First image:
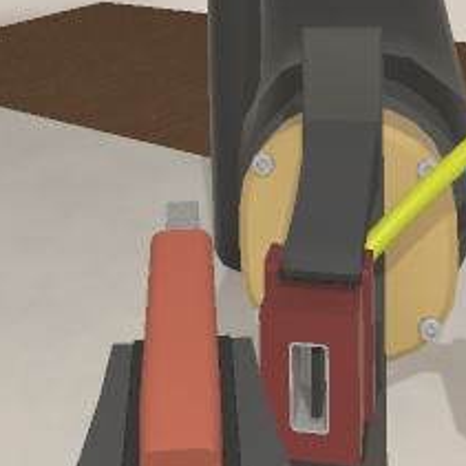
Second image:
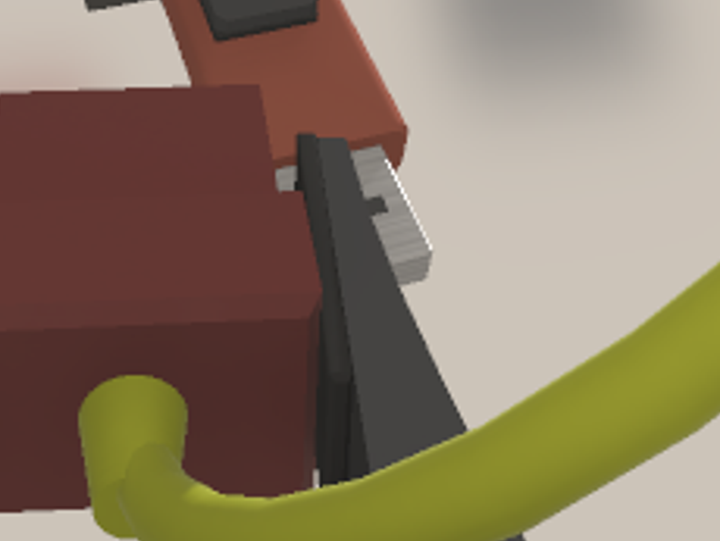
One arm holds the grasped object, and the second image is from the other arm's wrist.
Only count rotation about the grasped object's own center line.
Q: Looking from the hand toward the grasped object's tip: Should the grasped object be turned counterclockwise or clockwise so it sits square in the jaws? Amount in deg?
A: 0°

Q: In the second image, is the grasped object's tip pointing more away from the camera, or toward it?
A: Toward
